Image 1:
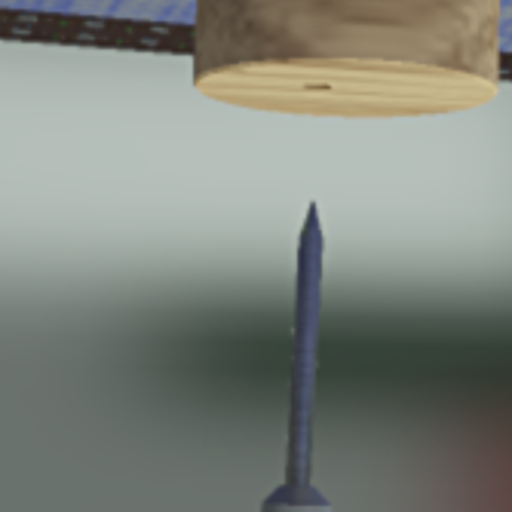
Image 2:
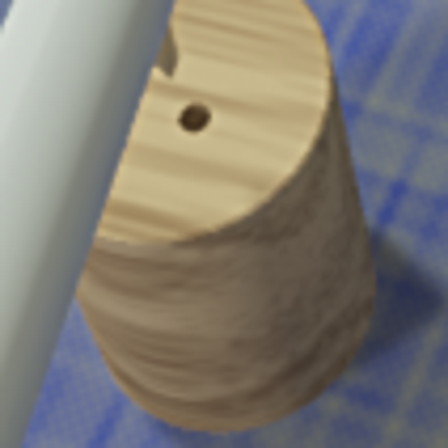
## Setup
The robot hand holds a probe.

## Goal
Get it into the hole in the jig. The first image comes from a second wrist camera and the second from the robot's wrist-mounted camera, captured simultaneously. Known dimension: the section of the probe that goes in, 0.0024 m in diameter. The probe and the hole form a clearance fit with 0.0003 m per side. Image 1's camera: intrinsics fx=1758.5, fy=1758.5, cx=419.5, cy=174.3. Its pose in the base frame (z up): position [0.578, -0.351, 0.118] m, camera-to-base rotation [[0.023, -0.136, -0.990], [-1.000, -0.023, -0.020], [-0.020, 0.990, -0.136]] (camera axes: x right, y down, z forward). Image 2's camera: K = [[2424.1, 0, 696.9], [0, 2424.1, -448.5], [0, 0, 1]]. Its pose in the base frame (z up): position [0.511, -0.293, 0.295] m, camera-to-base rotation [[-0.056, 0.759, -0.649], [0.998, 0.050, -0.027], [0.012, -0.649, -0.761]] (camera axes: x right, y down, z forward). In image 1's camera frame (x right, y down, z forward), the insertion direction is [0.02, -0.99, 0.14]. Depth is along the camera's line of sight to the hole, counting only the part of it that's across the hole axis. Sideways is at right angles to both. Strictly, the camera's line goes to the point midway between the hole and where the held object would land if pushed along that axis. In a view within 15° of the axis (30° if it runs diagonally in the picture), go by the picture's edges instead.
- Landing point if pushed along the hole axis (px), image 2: (189, 138)
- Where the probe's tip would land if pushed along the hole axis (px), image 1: (316, 82)
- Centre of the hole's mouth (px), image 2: (194, 118)
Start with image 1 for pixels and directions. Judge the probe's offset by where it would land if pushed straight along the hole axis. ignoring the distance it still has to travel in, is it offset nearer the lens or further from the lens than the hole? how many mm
nearer the lens, 2.1 mm
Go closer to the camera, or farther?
Farther.
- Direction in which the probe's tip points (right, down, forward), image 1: [0.05, -0.99, 0.13]
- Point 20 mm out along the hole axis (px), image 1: (311, 288)
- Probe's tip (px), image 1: (313, 201)
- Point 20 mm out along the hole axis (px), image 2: (161, 11)
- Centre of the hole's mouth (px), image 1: (316, 86)
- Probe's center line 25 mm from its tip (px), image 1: (298, 462)
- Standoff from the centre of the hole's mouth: 11.7 mm
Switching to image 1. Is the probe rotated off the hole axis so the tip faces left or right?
Right
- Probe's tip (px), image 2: (170, 77)
